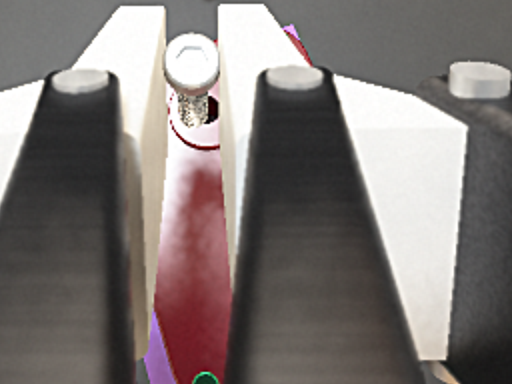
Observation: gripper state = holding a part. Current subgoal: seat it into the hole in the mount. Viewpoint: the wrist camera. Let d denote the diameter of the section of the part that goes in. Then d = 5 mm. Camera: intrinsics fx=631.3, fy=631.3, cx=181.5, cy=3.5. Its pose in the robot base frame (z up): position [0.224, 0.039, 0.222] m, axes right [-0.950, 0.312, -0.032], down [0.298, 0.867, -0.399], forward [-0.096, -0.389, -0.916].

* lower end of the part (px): [192, 114]
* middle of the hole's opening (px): [206, 109]
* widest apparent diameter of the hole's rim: 29 px
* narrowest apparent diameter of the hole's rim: 28 px
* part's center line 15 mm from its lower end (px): [192, 87]
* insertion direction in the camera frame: [0.03, 0.40, 0.92]
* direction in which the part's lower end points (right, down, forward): [0.02, 0.42, 0.91]

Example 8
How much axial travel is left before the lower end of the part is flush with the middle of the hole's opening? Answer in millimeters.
Hard to tell when looking along the axis: about 26 to 41 mm. A look from the side would help.
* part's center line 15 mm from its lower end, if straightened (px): [191, 90]
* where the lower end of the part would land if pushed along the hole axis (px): [195, 146]

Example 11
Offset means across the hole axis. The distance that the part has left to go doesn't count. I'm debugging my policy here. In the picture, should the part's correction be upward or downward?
Upward

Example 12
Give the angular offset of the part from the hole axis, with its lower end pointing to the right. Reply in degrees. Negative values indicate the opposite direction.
-1

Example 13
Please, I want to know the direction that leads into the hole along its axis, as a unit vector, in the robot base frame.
[0.00, 0.00, -1.00]

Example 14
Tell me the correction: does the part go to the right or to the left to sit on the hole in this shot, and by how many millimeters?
To the right, 3 millimeters

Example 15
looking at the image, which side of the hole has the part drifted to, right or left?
left

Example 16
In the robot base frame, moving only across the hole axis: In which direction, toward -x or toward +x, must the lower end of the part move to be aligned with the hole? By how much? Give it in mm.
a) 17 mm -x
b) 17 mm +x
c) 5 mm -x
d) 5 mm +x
c

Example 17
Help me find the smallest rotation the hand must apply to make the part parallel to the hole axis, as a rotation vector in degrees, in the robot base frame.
[-1, 1, 0]

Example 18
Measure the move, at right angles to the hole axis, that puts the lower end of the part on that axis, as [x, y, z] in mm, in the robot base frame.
[-4.9, -6.8, 0.0]

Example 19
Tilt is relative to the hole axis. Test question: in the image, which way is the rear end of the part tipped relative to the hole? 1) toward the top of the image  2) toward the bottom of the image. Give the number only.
1
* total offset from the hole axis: 8 mm
